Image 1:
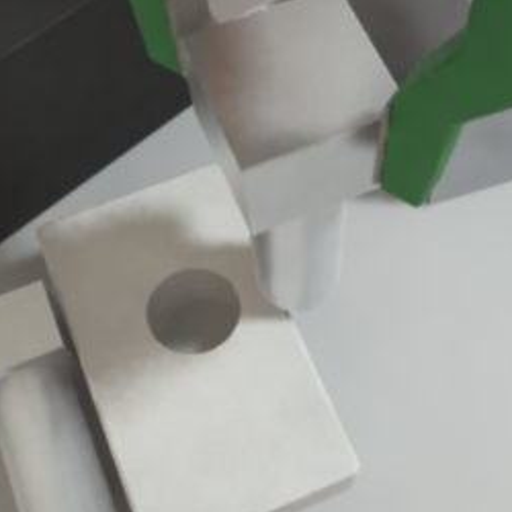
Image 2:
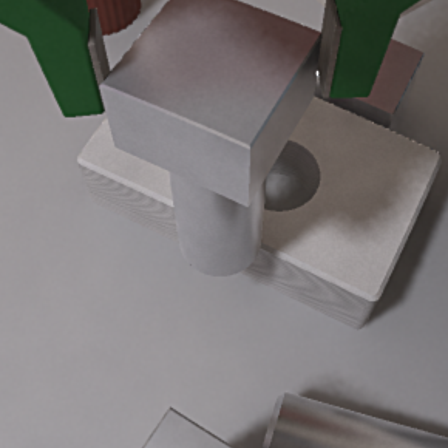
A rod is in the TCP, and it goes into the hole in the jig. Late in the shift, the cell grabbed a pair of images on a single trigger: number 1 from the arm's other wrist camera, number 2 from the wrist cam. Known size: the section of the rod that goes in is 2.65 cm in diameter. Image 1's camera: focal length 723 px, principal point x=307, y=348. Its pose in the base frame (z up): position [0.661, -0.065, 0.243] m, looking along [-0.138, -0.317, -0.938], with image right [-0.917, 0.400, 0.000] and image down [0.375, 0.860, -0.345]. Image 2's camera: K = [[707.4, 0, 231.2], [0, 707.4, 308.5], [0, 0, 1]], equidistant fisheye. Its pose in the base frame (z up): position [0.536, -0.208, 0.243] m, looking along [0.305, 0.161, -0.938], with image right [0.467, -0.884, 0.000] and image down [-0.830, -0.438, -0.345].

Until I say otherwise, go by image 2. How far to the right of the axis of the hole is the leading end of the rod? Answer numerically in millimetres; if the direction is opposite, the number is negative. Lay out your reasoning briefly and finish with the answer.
Bottom at x=220, y=241, hole at x=277, y=173
Gap along the axis ≈ 4.5 mm
Pushed straight in, it lands at x=220, y=247
Its miss has a component of 53.6 px to the left
Scale that way ≈ 2.94 px/mm
Offset = 53.6 / 2.94 = 18.2 mm
Answer: -18.2
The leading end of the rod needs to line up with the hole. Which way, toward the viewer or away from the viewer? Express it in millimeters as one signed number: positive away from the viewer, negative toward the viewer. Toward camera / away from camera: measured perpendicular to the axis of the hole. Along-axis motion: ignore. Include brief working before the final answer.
Image 2: bottom at x=220, y=241, hole at x=277, y=173
Image 1: bottom at x=297, y=275, hole at x=193, y=310
Let g be the gap along the axis, d the offset away from image 2's camera, and s the offset to the right in image 2
s ≈ -18.2 mm
In image 2 it looks -24.0 mm out along the axis: 0.52 g + 0.85 d + 0.06 s = -24.0
In image 1 it looks -0.9 mm out along the axis: 0.42 g - 0.41 d + 0.81 s = -0.9
Solving: g = 4.2 mm, d = -29.5 mm
Answer: 29.5
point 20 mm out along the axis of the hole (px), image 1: x=183, y=283
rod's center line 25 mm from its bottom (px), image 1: x=296, y=237
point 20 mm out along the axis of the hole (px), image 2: x=281, y=142
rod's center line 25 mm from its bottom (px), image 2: x=219, y=204
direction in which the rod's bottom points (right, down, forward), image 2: [0.00, 0.35, 0.94]
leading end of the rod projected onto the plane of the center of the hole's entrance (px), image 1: x=298, y=281
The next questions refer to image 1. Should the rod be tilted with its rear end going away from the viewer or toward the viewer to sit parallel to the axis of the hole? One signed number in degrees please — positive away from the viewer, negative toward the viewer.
0
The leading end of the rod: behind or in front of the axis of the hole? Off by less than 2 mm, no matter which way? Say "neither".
behind
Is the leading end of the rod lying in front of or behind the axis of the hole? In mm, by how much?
3.1 mm behind
